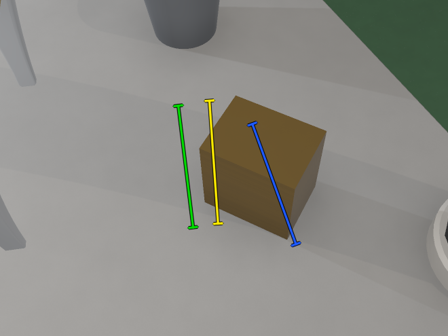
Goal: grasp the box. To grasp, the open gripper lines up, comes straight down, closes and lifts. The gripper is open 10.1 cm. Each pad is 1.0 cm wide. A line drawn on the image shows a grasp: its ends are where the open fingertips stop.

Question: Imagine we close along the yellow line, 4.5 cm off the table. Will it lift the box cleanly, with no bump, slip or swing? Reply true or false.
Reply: false
